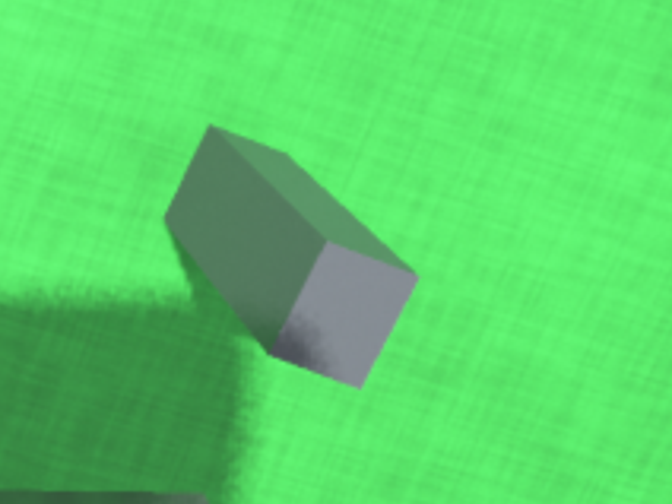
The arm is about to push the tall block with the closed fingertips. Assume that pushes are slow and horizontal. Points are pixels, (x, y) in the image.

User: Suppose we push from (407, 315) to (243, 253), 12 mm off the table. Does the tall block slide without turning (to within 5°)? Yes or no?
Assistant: No
